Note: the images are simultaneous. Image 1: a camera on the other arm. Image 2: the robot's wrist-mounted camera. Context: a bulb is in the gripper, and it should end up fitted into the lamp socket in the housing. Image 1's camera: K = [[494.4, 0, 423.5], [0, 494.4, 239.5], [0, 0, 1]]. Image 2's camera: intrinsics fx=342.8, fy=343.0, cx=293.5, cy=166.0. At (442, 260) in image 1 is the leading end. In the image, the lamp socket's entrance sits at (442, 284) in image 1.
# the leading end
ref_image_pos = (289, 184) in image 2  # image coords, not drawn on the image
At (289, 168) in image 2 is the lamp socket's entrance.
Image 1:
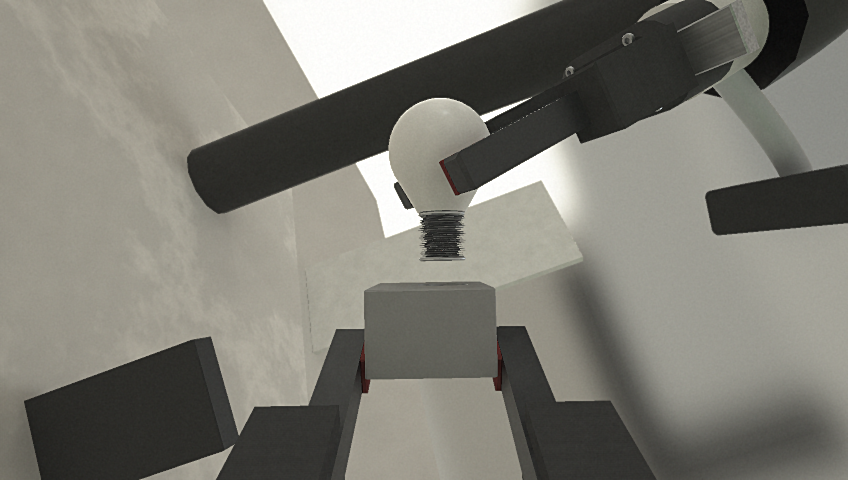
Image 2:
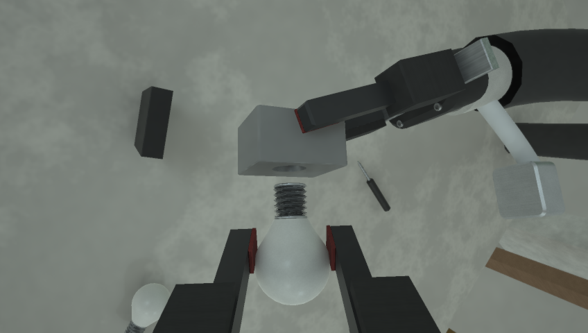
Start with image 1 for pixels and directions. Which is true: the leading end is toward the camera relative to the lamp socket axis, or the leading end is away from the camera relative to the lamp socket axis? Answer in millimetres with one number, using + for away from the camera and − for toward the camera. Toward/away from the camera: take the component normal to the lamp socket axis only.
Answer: 0
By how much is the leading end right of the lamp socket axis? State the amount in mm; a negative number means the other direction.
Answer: 0
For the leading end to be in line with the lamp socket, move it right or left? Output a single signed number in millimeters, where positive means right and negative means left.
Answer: 0
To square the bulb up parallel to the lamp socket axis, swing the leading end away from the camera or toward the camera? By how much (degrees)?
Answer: 0 degrees
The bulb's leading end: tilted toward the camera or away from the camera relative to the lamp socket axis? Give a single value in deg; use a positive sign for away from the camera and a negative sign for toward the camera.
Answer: 0
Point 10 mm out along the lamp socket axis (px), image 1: (442, 255)
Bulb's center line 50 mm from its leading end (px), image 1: (439, 119)
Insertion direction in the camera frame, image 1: [0.02, 1.00, -0.04]
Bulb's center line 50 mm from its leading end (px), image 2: (293, 289)
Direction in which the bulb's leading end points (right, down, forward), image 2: [-0.03, -0.98, 0.19]
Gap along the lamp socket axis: 8 mm
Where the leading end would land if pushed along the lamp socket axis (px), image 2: (289, 168)
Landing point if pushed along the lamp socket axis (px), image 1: (442, 284)
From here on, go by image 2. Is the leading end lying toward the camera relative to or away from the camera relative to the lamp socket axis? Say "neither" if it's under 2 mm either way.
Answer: neither
